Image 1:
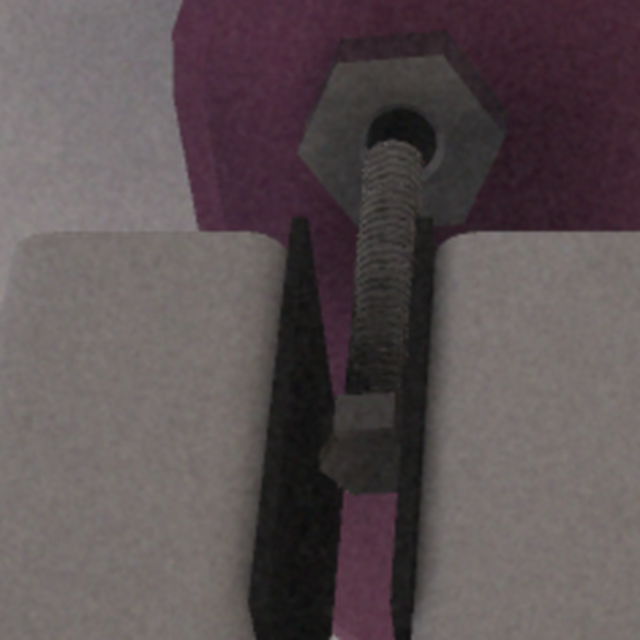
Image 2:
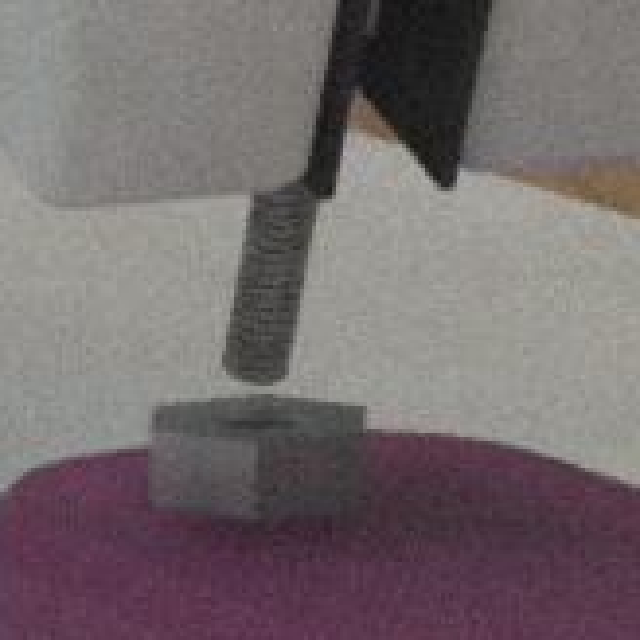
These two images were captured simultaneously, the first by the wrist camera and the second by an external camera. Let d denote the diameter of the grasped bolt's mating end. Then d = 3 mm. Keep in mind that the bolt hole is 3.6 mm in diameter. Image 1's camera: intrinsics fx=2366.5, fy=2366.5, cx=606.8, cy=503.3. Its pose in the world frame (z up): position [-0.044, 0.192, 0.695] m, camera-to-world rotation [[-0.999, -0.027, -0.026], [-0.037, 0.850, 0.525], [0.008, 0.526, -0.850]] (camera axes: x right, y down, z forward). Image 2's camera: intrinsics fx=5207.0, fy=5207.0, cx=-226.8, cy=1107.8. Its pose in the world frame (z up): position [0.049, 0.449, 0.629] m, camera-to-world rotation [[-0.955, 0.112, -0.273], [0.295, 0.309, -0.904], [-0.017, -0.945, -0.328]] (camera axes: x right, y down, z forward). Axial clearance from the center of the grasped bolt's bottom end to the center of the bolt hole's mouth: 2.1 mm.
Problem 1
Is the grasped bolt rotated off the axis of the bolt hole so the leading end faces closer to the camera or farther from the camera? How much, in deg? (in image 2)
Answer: 19° farther

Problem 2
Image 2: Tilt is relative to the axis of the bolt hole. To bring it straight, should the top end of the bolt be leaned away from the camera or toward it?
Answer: Lean it 19 degrees away from the camera.

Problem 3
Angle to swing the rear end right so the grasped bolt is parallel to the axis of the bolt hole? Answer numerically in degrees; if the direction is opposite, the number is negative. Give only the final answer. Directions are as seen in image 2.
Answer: -8

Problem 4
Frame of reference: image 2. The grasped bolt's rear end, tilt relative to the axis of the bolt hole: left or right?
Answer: right

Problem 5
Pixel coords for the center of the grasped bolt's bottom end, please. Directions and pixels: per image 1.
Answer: x=394, y=160

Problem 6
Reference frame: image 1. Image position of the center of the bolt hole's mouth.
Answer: x=401, y=145

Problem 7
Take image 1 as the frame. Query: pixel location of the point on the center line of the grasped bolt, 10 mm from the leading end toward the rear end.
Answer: x=382, y=308

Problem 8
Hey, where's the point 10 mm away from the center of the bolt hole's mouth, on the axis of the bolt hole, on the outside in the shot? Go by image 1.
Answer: x=387, y=228

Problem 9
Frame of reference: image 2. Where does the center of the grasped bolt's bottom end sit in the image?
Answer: x=254, y=370

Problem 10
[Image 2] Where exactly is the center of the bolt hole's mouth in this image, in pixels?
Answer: x=258, y=417

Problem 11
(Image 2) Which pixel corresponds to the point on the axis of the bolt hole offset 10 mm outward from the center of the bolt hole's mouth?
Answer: x=262, y=188

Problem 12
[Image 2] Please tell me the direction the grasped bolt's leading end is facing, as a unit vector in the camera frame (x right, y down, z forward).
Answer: [-0.10, 0.77, 0.63]

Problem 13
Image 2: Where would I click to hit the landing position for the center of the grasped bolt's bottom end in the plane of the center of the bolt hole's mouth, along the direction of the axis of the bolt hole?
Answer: x=254, y=417

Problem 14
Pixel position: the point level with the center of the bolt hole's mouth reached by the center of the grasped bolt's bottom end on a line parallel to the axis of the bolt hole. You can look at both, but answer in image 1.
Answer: x=397, y=143

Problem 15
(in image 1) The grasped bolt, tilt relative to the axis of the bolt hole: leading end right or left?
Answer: left

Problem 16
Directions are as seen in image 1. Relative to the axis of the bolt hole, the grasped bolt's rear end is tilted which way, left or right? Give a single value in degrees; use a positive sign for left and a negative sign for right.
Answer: -4

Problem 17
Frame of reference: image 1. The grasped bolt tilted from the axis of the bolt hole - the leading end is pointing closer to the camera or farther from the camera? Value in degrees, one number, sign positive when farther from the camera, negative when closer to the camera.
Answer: -21
